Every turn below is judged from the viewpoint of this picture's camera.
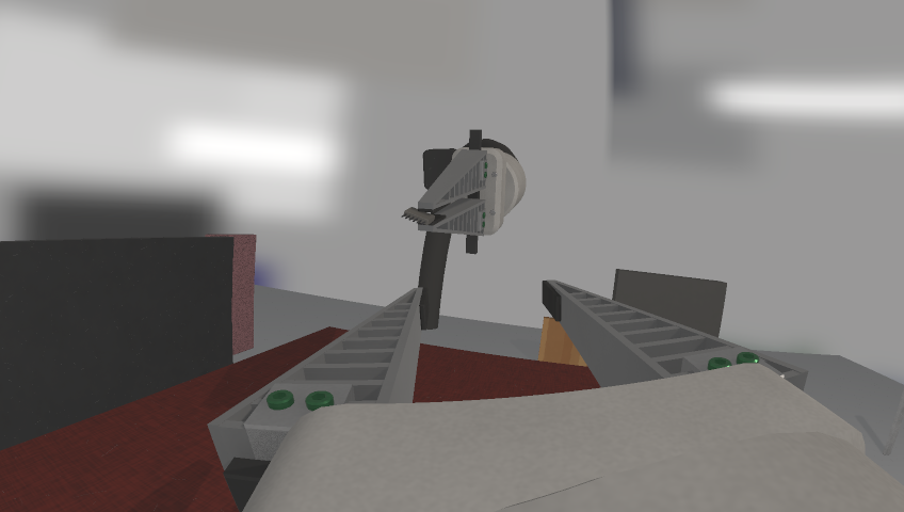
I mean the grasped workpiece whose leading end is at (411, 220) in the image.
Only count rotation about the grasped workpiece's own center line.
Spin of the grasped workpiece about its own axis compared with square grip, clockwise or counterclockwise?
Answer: Clockwise
